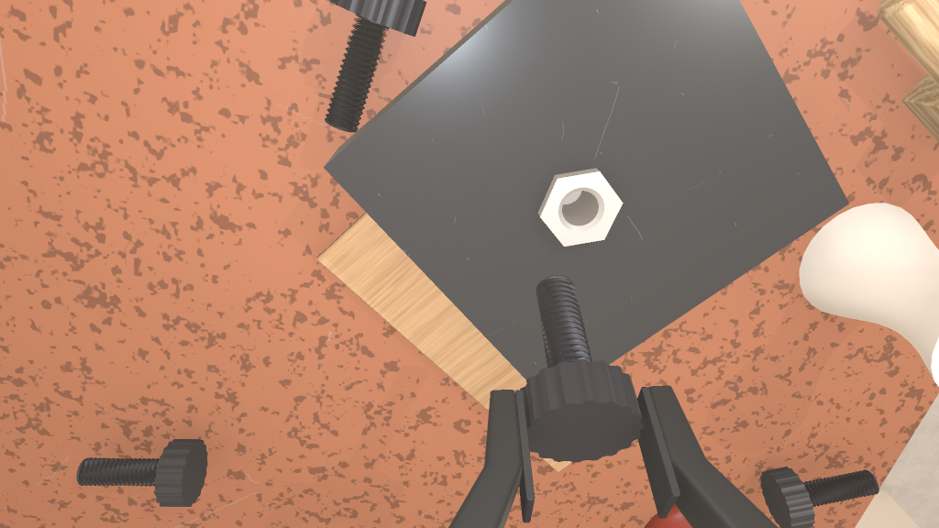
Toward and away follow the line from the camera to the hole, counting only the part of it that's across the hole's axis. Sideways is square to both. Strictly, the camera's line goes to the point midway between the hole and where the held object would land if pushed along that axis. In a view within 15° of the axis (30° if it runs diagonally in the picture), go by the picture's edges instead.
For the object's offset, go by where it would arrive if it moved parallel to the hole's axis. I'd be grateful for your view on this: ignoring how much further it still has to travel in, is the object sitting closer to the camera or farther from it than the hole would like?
farther
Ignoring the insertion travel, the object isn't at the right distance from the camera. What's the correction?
Bring it closer to the camera.
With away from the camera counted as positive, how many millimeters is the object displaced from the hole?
4 mm
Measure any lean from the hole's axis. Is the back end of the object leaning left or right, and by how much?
Left, 11.0°
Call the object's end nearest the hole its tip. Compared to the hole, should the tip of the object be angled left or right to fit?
Left.
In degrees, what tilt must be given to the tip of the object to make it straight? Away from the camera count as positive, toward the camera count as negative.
+16.9°
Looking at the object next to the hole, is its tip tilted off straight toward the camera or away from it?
Its tip is tilted off toward the camera.
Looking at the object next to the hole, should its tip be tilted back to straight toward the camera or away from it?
Its tip should be tilted back away from the camera.
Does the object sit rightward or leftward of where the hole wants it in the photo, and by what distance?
Leftward, 16 mm
